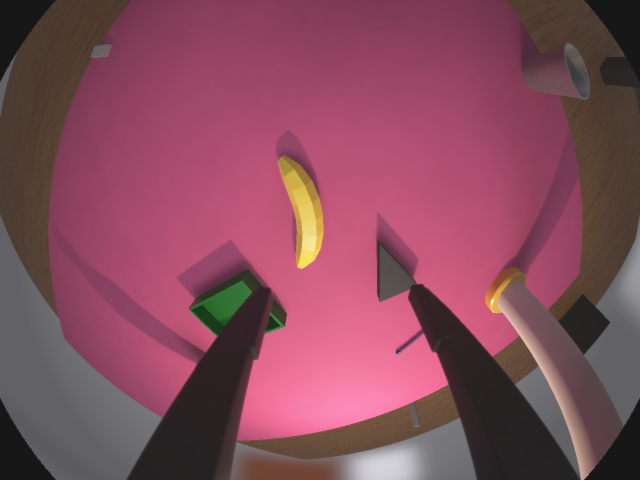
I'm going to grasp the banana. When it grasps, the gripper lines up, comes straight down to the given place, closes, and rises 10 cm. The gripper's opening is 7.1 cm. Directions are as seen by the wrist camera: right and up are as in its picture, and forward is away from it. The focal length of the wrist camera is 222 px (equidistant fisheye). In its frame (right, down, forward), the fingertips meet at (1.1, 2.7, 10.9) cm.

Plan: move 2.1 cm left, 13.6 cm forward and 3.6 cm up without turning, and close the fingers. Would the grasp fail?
No

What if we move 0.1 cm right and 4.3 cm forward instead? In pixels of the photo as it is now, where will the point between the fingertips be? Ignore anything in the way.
(337, 279)

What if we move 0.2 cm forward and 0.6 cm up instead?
(342, 282)

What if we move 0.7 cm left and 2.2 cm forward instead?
(327, 285)

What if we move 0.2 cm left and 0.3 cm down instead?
(338, 300)
